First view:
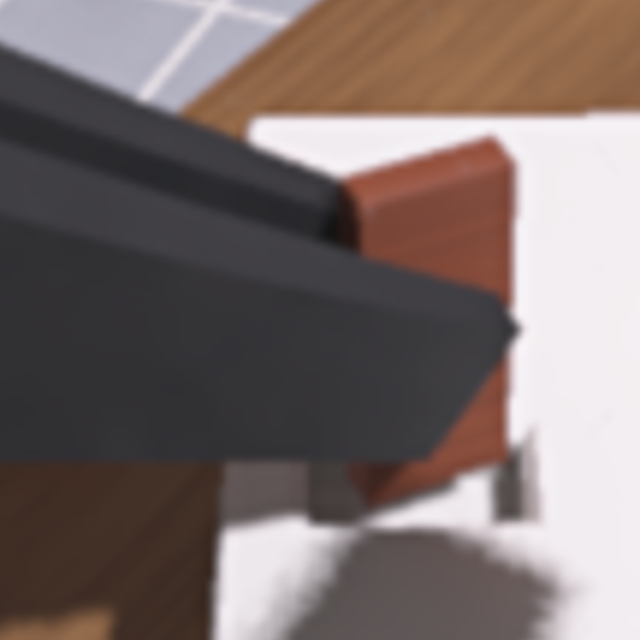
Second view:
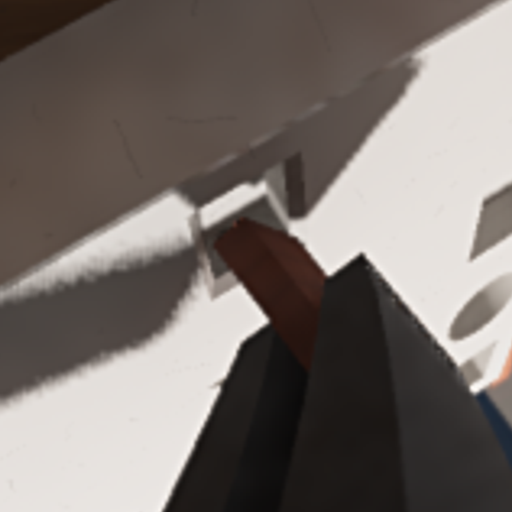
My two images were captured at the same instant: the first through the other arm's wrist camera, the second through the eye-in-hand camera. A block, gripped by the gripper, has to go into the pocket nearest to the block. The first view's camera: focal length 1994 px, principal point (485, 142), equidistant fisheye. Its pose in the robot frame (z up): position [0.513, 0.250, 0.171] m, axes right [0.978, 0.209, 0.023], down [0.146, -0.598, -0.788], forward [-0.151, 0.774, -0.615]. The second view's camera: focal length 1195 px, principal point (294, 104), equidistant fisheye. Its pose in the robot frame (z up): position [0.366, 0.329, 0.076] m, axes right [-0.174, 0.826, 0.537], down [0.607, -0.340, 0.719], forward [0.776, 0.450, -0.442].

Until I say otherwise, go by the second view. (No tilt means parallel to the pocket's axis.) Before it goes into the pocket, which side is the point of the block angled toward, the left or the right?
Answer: It's angled toward the left.
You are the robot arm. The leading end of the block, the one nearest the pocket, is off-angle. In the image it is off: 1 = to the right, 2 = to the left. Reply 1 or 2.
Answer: 2
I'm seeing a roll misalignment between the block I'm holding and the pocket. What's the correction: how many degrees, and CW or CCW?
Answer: 25° CW
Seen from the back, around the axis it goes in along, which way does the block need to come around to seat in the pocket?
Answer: Clockwise
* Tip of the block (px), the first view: (428, 471)
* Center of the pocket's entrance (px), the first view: (415, 473)
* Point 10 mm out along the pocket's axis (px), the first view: (415, 403)
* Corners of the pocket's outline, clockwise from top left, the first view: (307, 434), (520, 432), (527, 513), (305, 516)
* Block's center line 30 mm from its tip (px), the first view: (428, 232)
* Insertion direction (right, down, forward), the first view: [-0.02, 0.79, 0.61]
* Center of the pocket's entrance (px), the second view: (252, 231)
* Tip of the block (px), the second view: (255, 239)
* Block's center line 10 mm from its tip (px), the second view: (306, 304)
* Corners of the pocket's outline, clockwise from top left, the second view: (200, 216), (289, 164), (297, 244), (220, 290)
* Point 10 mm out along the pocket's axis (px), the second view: (300, 300)
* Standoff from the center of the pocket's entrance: 0.4 mm
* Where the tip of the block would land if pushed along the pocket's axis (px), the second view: (253, 236)
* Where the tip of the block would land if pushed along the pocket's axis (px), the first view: (428, 473)
